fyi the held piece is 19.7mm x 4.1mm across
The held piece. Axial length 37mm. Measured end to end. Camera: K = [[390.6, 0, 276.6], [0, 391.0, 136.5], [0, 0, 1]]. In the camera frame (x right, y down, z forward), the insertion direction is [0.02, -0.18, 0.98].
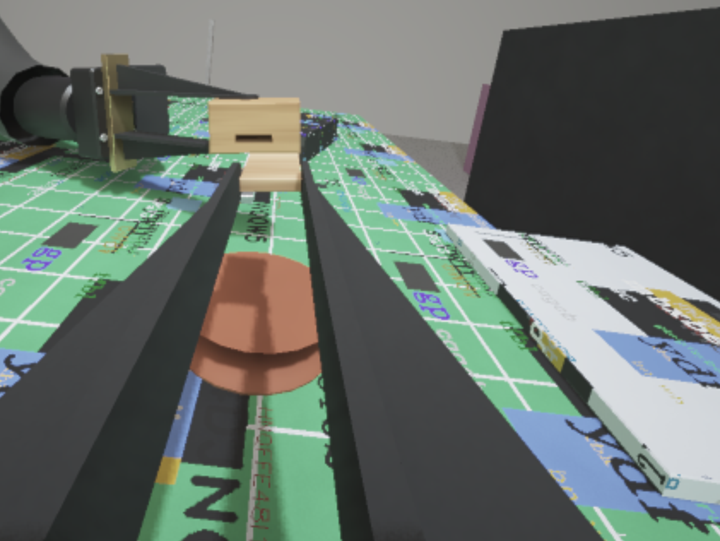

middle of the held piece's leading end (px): x=274, y=157
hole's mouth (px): x=253, y=138
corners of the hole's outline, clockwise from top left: x=234, y=134, x=272, y=134, x=272, y=143, x=235, y=143
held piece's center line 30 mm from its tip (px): x=271, y=179
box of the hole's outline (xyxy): [234, 134, 272, 143]
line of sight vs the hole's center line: 11.7 degrees
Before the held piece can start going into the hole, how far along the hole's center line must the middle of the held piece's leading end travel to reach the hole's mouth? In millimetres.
Hard to tell from nearly end-on: probably 43 to 66 mm. A side view would settle it.
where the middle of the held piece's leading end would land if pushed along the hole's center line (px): x=276, y=134
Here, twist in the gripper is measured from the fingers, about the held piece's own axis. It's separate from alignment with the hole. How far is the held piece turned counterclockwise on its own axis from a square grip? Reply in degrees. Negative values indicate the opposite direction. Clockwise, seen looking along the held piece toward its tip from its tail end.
0.0
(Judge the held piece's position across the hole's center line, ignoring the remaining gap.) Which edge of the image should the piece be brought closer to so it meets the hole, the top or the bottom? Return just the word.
bottom
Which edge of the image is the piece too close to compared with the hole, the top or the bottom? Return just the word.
top
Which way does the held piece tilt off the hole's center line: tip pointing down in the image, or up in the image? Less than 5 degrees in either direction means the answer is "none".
none
